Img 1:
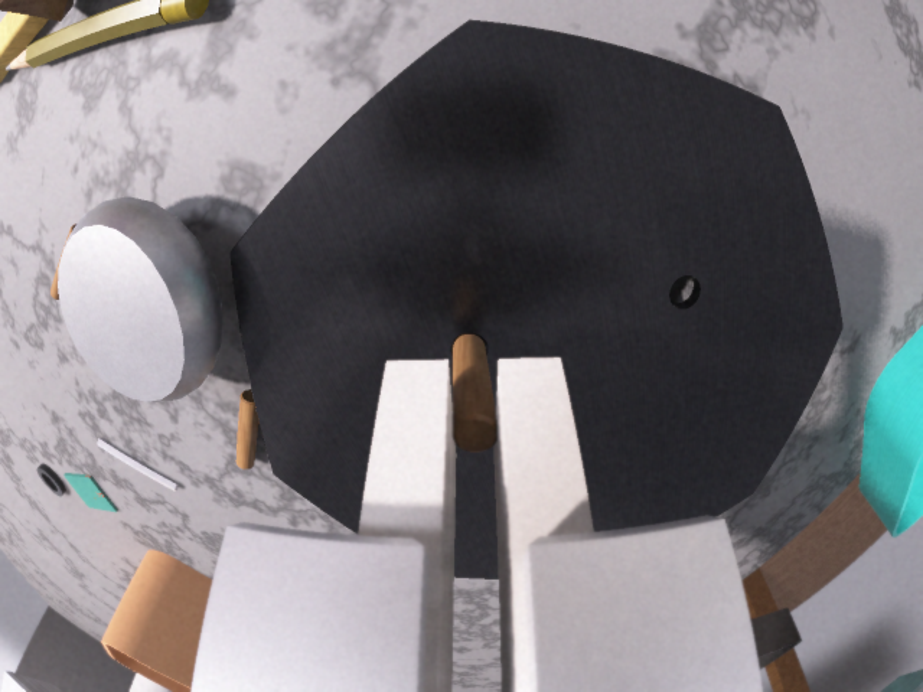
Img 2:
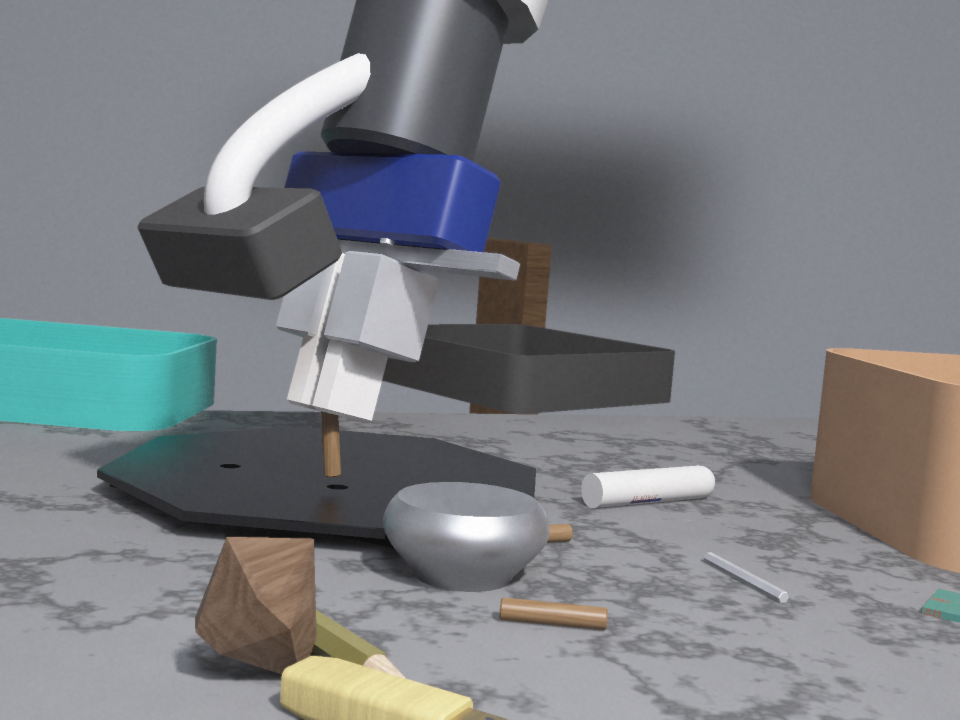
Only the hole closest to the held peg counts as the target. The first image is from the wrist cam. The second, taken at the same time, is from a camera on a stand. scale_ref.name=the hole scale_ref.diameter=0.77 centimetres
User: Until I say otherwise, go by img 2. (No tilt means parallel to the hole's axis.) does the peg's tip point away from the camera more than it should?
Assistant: yes
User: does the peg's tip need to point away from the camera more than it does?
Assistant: no
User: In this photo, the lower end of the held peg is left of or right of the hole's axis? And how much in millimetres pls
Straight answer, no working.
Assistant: left, 2.0 mm
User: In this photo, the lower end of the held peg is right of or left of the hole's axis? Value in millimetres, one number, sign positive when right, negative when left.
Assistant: -2.0
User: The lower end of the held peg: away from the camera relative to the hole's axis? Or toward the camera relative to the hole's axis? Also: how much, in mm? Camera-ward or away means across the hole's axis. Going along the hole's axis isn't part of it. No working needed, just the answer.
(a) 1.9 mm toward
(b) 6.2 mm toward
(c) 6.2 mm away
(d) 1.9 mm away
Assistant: a
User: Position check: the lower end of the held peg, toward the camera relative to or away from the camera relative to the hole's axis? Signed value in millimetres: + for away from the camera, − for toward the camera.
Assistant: -1.9
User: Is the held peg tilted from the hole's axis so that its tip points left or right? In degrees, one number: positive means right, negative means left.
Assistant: +6
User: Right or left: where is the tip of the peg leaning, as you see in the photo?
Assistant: right
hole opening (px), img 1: [469, 349]
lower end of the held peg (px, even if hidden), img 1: [468, 348]
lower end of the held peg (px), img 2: [332, 475]
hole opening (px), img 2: [337, 487]
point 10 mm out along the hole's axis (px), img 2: [339, 459]
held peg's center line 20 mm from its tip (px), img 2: [329, 419]
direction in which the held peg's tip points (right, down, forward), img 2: [0.02, 0.98, 0.17]
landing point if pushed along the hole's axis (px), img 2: [331, 488]
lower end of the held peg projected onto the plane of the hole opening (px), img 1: [469, 337]
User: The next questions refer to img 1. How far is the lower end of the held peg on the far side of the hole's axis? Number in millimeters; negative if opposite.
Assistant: -2.8
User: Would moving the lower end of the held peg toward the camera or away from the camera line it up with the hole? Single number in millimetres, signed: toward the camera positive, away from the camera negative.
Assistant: -2.8
